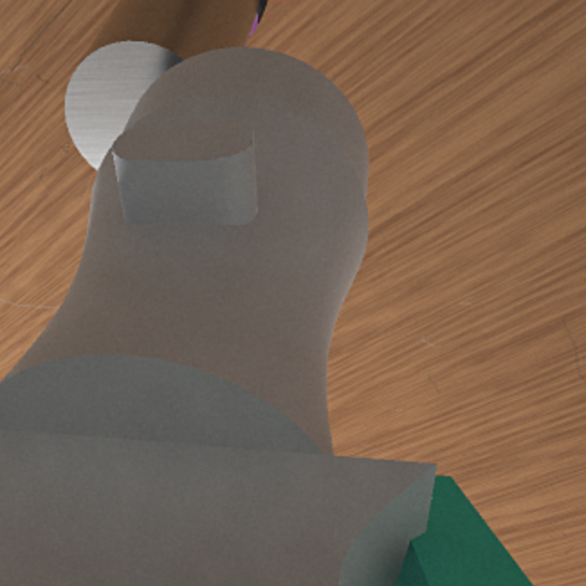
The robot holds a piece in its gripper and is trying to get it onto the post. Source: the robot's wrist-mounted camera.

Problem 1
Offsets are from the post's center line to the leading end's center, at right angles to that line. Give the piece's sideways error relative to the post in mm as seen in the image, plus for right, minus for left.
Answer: +17 mm
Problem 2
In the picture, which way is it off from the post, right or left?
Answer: right
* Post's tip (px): (138, 119)
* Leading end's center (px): (241, 169)
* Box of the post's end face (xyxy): [64, 41, 215, 187]
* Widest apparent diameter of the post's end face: 157 px
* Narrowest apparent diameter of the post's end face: 140 px
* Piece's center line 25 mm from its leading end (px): (211, 274)
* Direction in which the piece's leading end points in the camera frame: [0.24, -0.72, 0.65]
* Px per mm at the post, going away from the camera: 6.0
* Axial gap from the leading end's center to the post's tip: 8 mm
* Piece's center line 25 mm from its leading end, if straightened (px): (211, 274)
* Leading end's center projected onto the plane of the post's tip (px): (250, 140)
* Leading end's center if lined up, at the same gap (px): (125, 147)
